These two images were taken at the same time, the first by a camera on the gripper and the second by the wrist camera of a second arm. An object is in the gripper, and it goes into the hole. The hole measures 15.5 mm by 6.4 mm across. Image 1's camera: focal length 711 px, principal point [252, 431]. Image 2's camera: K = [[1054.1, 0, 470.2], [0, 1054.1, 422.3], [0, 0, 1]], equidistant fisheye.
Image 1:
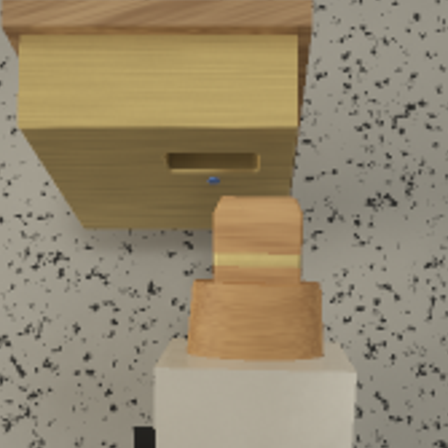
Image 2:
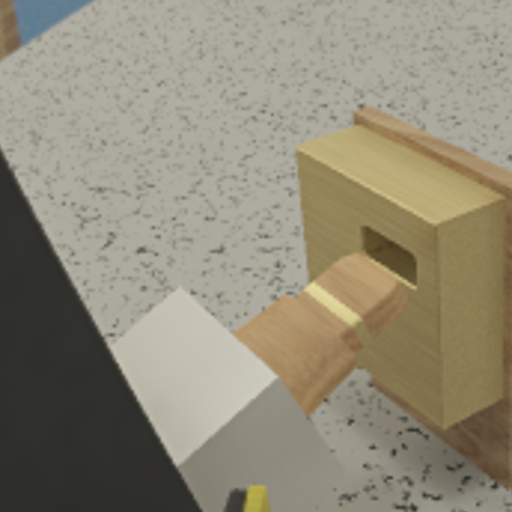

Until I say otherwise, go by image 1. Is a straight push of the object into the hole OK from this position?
No. Swing the object's rear end 22° to the near side, pivoting on its tip. Move the object 8 mm left and 3 mm to the far side. Then slide it straight in.
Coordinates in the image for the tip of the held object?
[259, 197]
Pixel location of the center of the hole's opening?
[211, 163]
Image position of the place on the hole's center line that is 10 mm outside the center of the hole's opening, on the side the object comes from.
[211, 220]
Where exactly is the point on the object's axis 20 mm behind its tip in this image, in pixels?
[256, 318]
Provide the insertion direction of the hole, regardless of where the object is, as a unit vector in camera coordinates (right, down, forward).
[0.00, -1.00, 0.08]
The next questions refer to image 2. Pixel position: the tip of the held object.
[382, 275]
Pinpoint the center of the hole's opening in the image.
[388, 256]
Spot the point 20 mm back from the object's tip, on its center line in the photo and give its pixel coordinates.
[291, 354]
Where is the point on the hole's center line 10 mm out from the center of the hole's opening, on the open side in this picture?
[341, 275]
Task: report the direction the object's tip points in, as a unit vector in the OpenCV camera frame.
[0.72, -0.66, 0.21]
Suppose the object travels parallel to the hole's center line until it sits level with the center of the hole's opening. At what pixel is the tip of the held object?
[415, 261]
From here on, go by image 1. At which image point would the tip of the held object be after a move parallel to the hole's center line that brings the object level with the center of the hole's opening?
[258, 156]
